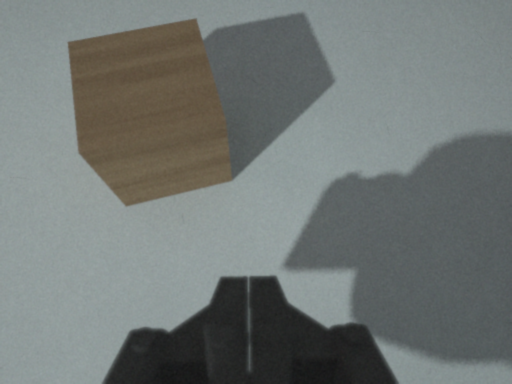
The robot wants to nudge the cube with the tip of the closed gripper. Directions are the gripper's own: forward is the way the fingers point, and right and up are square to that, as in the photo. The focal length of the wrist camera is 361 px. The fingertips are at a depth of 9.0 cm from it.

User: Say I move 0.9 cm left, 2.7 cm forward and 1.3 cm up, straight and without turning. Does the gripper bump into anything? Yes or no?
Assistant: No

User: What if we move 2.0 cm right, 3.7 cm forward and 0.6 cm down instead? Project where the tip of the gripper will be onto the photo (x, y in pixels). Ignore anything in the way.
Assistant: (305, 225)

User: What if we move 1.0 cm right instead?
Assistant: (290, 295)
